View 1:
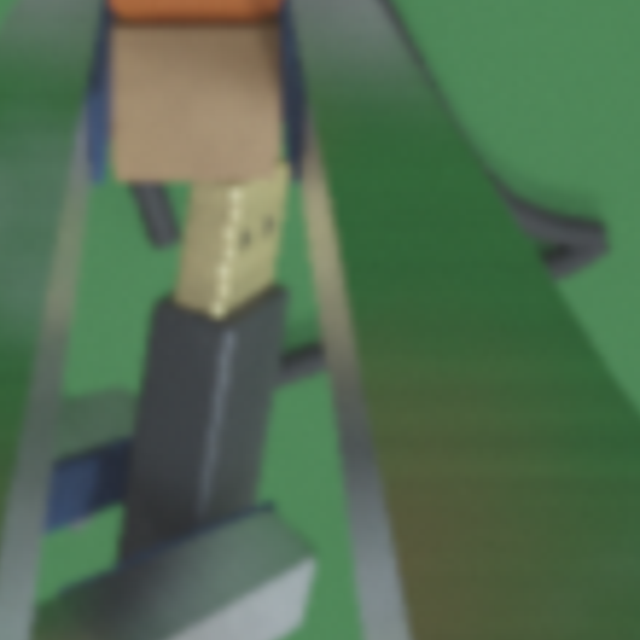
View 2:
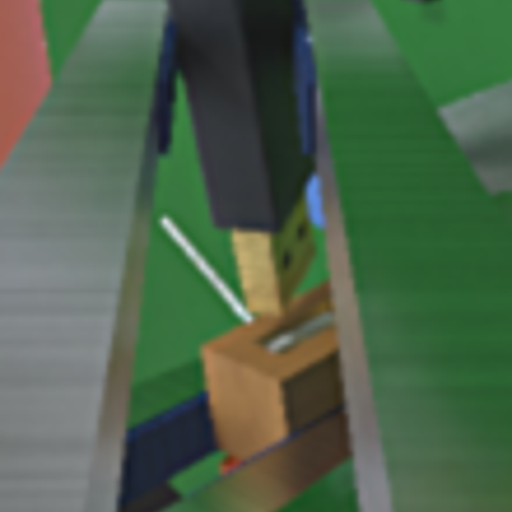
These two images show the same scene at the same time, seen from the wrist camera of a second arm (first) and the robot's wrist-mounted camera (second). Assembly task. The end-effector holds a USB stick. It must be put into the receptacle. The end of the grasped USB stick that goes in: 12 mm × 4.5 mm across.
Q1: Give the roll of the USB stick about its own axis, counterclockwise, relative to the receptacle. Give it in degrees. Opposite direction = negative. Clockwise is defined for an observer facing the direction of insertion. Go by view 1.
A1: 26

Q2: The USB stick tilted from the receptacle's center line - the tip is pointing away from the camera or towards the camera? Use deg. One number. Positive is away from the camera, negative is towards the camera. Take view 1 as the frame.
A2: 9

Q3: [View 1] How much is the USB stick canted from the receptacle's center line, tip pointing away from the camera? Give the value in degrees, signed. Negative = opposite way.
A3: 9

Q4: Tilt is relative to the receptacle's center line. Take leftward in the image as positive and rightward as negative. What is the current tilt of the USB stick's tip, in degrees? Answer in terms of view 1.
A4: -8°

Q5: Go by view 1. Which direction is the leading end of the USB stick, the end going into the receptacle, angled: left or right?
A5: right

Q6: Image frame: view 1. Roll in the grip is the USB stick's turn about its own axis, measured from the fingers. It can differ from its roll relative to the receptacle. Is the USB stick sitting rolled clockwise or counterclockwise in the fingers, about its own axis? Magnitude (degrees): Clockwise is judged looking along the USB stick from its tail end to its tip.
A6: 22 deg clockwise

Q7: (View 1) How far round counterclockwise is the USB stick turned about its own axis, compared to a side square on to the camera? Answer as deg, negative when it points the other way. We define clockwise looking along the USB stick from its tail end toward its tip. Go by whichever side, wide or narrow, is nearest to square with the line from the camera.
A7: 21
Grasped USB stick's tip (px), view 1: x=243, y=165
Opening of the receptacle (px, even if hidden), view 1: x=196, y=129
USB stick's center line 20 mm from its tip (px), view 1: x=211, y=375
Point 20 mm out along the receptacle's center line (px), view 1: x=196, y=328
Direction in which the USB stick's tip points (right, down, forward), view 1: [0.14, -0.98, -0.16]
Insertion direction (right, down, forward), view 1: [0.00, -0.95, -0.32]
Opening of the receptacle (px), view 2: x=307, y=325
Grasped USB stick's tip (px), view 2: x=283, y=282
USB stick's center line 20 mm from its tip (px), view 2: x=257, y=136
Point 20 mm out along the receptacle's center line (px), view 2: x=285, y=161
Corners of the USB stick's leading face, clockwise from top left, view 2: x=282, y=250, x=317, y=253, x=284, y=318, x=247, y=313
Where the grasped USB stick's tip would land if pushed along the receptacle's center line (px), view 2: x=287, y=313
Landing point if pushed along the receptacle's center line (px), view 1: x=244, y=125

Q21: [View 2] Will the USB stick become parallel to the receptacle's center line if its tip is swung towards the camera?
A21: Yes

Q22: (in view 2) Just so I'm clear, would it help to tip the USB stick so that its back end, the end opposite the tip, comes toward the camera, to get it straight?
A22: No
